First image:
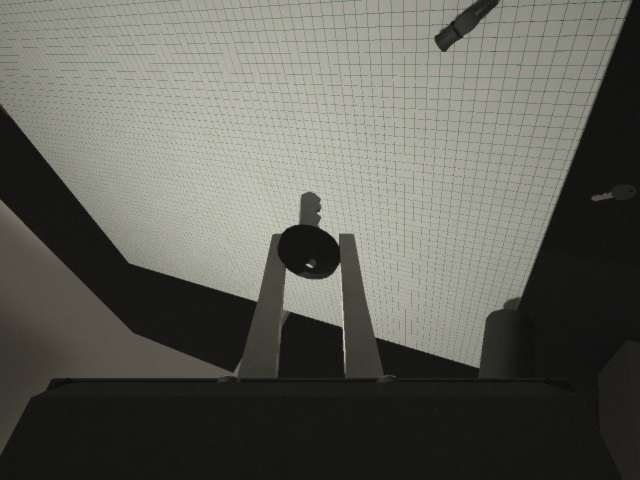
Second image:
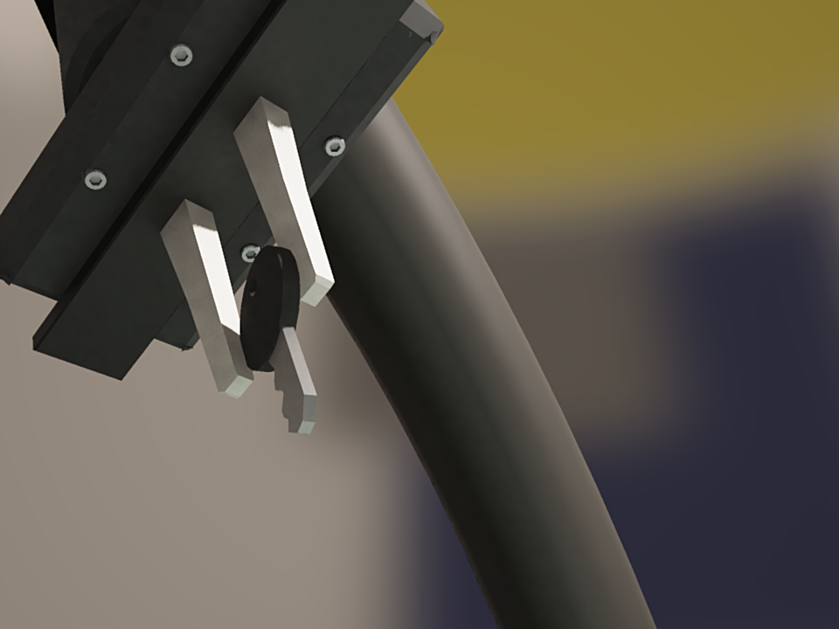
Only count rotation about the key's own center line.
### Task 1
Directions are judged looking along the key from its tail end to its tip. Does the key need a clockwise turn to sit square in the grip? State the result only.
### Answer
no
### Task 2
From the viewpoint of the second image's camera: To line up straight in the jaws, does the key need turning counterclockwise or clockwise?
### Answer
clockwise
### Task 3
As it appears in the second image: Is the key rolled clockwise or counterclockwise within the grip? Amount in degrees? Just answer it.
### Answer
counterclockwise, 18°
